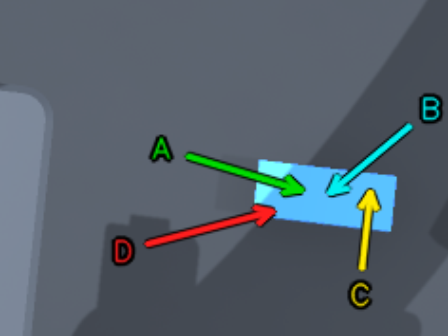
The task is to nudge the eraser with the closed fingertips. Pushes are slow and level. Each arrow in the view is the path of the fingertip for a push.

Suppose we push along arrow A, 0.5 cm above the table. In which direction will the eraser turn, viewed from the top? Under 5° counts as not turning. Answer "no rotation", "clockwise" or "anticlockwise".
no rotation
